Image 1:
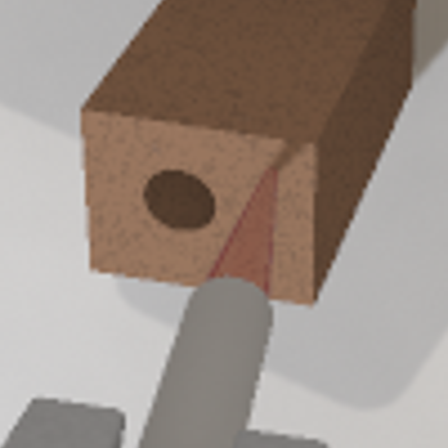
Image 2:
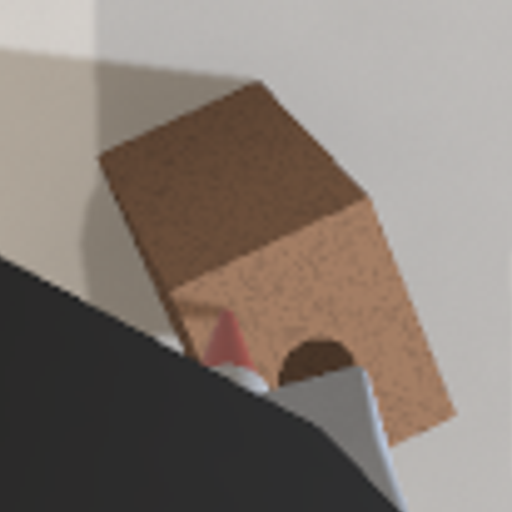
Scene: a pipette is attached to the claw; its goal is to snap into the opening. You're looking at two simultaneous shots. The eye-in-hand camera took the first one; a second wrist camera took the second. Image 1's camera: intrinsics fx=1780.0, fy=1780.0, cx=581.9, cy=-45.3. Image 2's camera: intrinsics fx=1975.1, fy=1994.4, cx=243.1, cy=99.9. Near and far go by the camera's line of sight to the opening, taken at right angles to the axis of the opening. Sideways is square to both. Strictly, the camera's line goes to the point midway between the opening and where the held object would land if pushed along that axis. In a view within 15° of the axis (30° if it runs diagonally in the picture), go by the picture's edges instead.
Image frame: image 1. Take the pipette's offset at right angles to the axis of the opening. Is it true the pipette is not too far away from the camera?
Yes

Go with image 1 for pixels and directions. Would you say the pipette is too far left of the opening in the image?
No

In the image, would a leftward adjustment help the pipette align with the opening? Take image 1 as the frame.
Yes

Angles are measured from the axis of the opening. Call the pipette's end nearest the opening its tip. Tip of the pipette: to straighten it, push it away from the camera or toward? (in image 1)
Toward

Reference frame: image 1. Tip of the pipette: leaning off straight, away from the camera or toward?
Away

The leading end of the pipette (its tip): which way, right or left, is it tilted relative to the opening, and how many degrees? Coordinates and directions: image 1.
Left, 5°
